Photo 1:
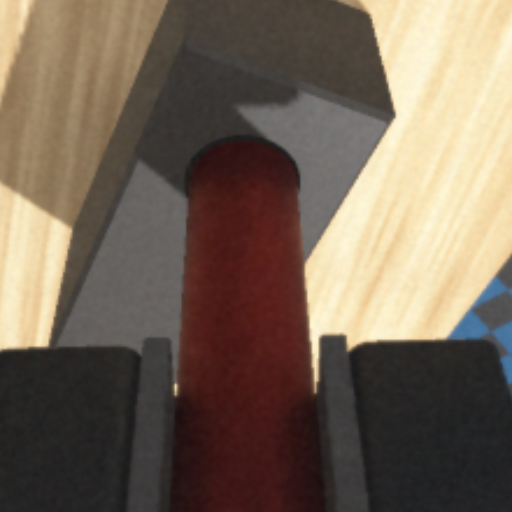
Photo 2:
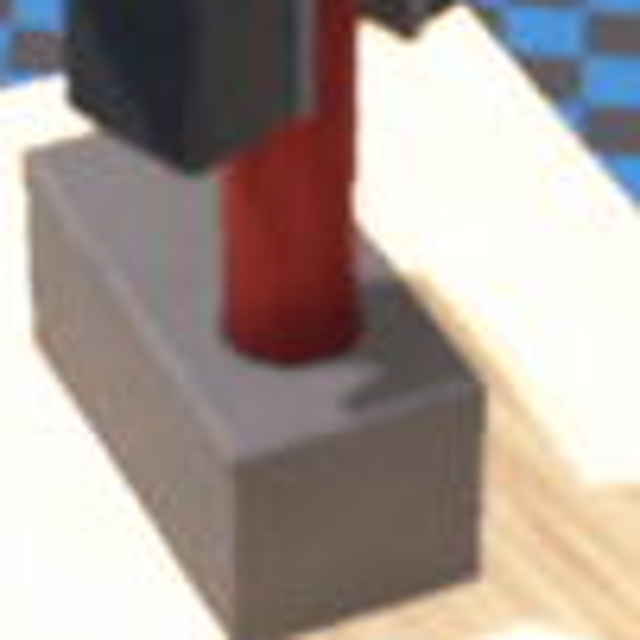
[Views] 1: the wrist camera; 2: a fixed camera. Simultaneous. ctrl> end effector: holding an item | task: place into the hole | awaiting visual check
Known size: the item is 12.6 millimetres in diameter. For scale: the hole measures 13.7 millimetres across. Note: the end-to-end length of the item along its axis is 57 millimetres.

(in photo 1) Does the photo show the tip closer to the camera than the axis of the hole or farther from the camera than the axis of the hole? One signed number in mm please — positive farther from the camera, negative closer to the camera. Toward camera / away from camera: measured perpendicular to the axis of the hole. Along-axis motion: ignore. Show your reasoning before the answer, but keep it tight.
Photo 1: tip at (242, 184), hole at (242, 183)
Photo 2: tip at (289, 321), hole at (291, 322)
Let g be the gap along the axis, d the offset away from photo 1's camera, and s the offset to the right in photo 1
s ≈ 0.1 mm
In photo 1 it looks 0.2 mm out along the axis: 0.6 g + 0.8 d = 0.2
In photo 2 it looks -0.1 mm across the axis (right is positive): -0.75 d - 0.67 s = -0.1
Solving: g = 0.3 mm, d = 0.0 mm
Final answer: 0.0

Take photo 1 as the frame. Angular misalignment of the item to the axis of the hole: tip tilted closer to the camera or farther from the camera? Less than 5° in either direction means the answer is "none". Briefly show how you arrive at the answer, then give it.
If it were straight, the item would be seen about 37° from end-on
It's seen about 37° from end-on
Its tail end leans 37 - 37 = 0°
Final answer: none
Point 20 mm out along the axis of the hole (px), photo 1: (244, 303)
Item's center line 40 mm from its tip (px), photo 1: (247, 474)
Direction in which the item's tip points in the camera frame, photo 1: [-0.03, -0.59, 0.80]
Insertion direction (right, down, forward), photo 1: [-0.03, -0.59, 0.80]
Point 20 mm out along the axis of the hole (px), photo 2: (291, 153)
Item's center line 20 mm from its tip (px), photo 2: (289, 151)
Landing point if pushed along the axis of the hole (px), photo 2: (289, 322)
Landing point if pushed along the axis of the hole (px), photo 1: (242, 184)
